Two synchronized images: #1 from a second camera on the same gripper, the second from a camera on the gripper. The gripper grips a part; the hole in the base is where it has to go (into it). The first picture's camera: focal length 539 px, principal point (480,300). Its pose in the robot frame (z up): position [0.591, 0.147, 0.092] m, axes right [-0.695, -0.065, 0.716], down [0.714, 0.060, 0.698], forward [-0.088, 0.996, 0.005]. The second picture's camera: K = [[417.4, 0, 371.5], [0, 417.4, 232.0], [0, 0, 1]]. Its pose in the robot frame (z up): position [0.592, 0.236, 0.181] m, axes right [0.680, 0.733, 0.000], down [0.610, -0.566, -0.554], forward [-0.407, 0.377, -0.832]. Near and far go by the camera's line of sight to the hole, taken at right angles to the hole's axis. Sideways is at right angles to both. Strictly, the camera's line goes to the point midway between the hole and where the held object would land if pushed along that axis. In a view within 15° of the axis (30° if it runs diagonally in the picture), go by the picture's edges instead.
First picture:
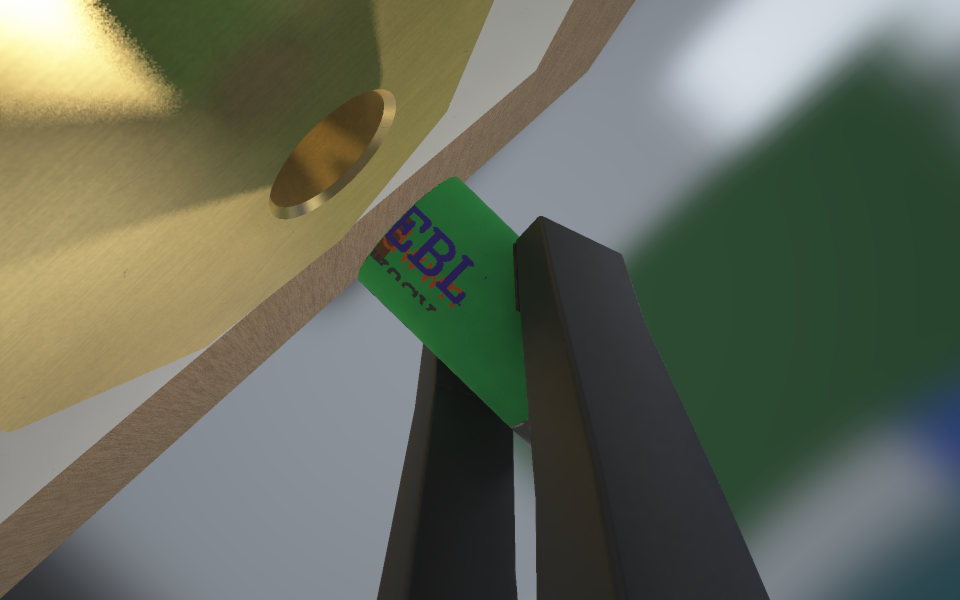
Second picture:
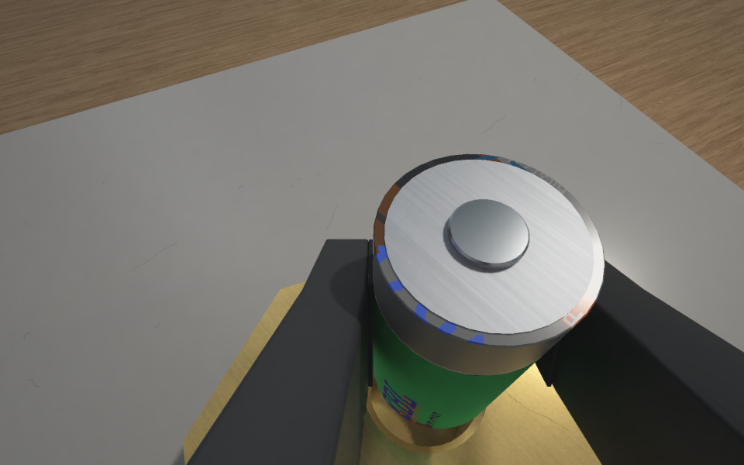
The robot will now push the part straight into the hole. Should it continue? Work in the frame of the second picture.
Yes. It's lined up and straight, so slide it straight in.
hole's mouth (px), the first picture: (336,157)
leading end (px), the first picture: (408,228)
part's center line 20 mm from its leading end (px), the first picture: (470,289)
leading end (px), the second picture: (434,361)
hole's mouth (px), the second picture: (424,383)
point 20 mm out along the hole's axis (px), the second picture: (432,365)
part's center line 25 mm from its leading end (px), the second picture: (448,326)
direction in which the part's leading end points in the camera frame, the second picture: [0.00, 0.56, 0.83]
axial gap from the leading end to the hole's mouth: 23.4 mm
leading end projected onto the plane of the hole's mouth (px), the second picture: (425,383)
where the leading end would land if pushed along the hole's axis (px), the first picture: (335,158)
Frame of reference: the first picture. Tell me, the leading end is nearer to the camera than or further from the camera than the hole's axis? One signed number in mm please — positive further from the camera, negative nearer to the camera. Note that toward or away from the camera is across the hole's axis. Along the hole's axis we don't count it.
0.1
